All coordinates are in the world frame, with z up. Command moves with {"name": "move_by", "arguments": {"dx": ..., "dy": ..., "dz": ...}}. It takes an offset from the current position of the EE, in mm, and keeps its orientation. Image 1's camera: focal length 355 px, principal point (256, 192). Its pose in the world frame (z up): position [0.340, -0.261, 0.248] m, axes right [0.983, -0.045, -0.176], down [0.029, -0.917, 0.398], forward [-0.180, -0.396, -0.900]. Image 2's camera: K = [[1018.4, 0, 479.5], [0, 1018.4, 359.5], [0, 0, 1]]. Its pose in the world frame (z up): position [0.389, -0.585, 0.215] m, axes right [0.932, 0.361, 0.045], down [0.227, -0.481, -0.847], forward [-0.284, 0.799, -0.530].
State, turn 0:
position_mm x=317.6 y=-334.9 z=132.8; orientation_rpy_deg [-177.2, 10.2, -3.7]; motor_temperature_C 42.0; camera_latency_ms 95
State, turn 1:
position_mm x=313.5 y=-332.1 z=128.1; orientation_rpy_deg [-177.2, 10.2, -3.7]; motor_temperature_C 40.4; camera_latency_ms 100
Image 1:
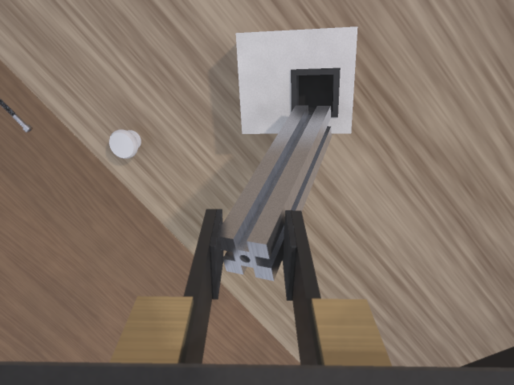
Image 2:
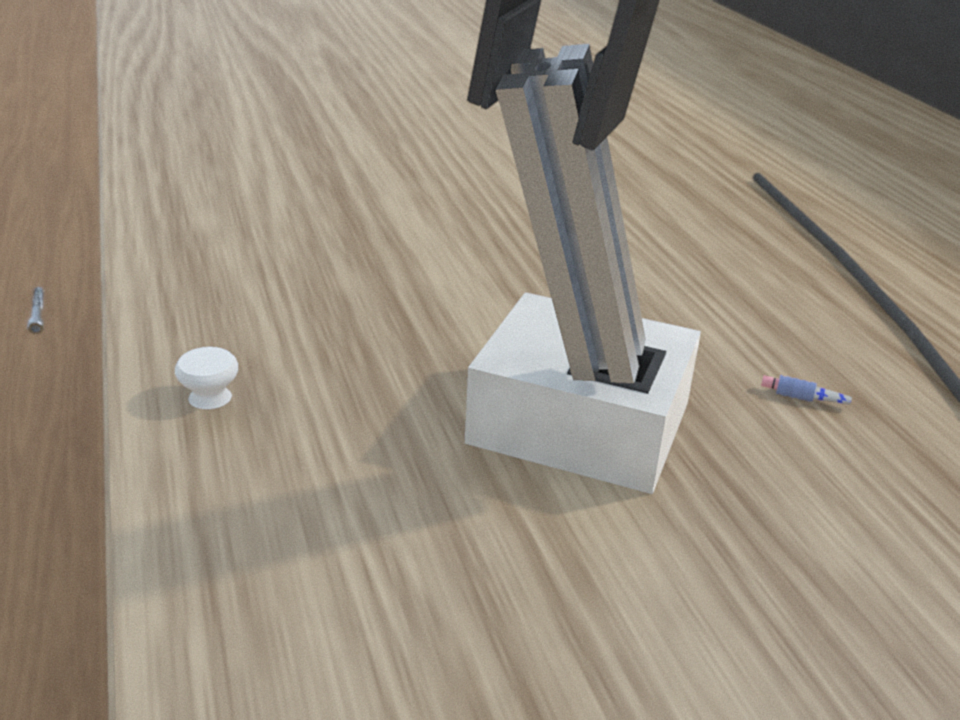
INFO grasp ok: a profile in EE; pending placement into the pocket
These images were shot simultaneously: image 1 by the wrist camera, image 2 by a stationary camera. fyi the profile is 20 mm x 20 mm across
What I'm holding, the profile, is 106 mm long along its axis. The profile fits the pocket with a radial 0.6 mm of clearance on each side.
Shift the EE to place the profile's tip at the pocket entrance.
{"name": "move_by", "arguments": {"dx": 0.0, "dy": 14.4, "dz": -8.4}}
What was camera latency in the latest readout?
100 ms
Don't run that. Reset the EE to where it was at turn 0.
{"name": "move_by", "arguments": {"dx": 4.1, "dy": -2.8, "dz": 4.7}}
